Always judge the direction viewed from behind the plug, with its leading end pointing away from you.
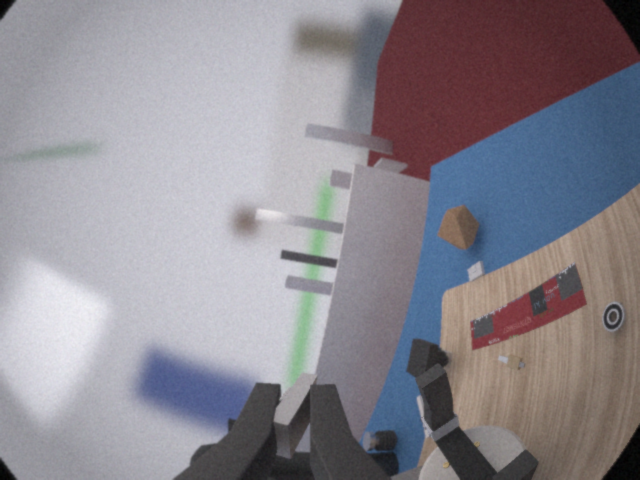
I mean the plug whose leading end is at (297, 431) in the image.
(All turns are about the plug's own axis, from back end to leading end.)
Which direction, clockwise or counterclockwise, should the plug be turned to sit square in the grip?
counterclockwise
